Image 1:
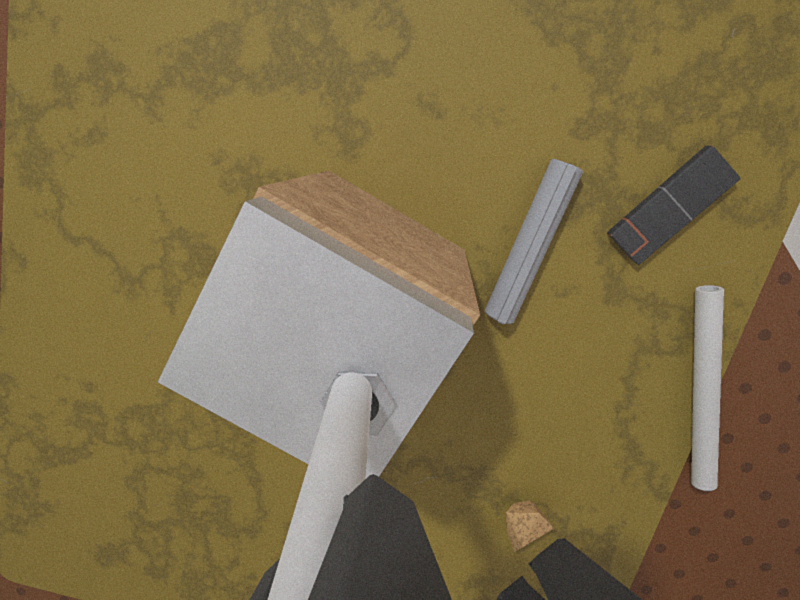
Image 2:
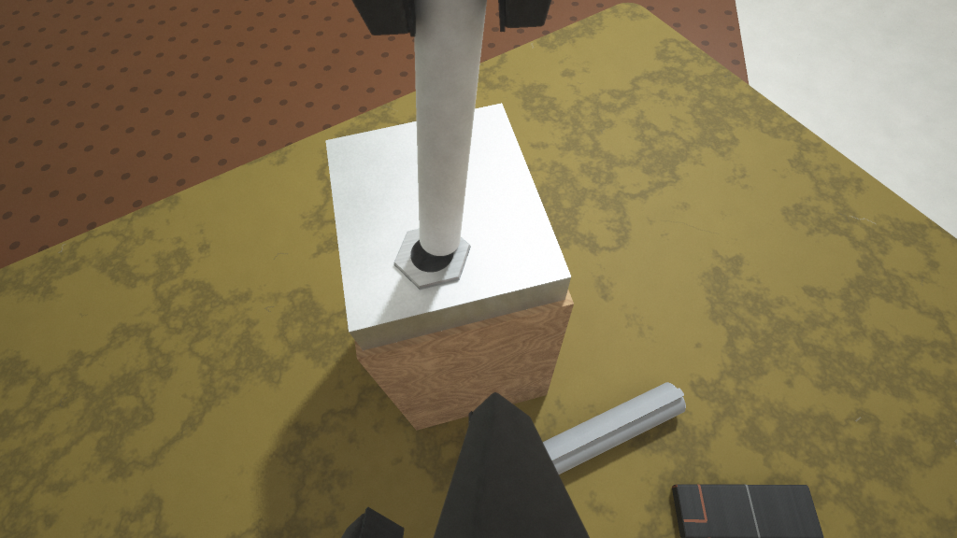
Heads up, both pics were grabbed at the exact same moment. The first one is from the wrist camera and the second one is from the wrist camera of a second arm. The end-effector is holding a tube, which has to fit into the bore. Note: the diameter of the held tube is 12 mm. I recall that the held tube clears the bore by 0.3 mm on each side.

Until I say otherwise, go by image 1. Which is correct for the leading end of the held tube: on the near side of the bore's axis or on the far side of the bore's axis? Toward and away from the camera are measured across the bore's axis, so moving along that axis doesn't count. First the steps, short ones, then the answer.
Image 1: leading end at (351, 392), bore at (358, 405)
Image 2: leading end at (439, 238), bore at (432, 253)
Let g be the gap along the axis, d the offset away from image 1's camera, and s the offset to the right in image 1
s ≈ -3.0 mm
In image 1 it looks -3.0 mm out along the axis: 0.47 g + 0.88 d + 0.02 s = -3.0
In image 2 it looks 3.6 mm out along the axis: 0.53 g - 0.16 d - 0.83 s = 3.6
Solving: g = 0.9 mm, d = -3.8 mm
So: near side

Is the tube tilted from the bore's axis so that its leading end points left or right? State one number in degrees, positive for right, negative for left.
-3

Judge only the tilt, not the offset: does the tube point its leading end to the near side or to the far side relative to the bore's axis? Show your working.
If it were straight, the tube would be seen about 27° from end-on
It's seen about 20° from end-on
Its rear end leans 27 - 20 = 7° to the near side, so its leading end points to the far side
So: far side

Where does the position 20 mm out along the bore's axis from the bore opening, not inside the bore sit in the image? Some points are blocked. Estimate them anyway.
(347, 440)

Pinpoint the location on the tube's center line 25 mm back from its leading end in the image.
(345, 426)

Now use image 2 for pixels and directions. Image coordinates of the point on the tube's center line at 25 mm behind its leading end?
(442, 183)

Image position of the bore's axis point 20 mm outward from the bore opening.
(421, 212)

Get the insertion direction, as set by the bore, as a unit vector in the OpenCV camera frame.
[0.04, 0.50, 0.87]

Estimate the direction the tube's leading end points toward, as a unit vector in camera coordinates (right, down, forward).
[-0.10, 0.50, 0.86]

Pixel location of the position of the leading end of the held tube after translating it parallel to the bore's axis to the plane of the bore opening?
(440, 240)

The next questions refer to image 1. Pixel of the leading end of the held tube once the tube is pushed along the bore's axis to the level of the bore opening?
(352, 390)
